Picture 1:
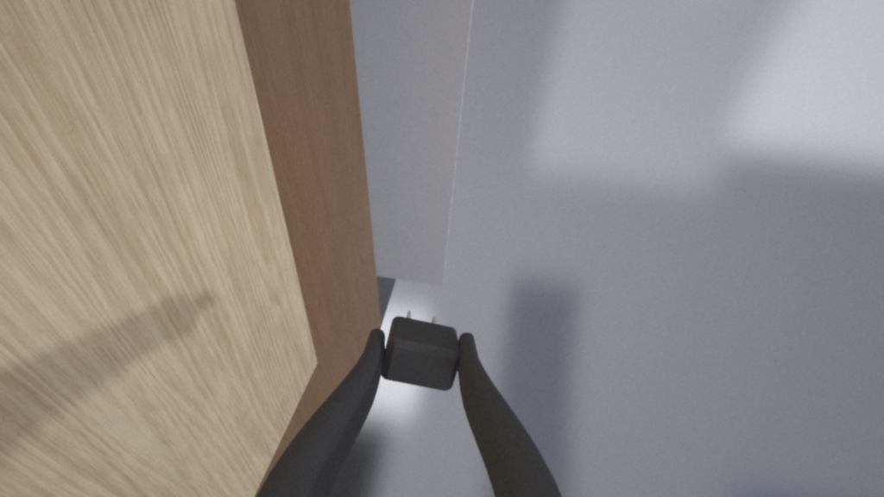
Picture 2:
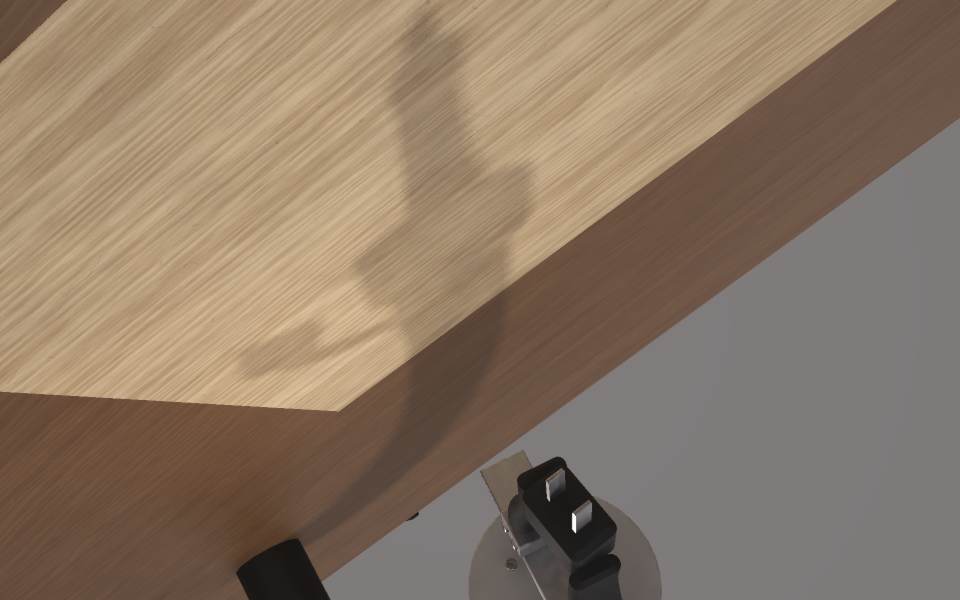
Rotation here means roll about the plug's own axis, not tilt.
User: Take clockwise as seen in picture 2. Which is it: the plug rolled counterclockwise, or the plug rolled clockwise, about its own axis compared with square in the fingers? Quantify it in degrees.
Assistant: counterclockwise, 11 deg

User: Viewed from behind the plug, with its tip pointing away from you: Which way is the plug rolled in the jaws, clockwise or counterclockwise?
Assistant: clockwise

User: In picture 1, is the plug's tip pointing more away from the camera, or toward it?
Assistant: away

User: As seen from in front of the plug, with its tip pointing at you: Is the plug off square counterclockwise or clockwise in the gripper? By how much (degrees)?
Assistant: counterclockwise, 11 deg

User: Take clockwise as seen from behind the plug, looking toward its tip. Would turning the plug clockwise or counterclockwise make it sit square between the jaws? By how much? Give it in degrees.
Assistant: counterclockwise, 11 deg
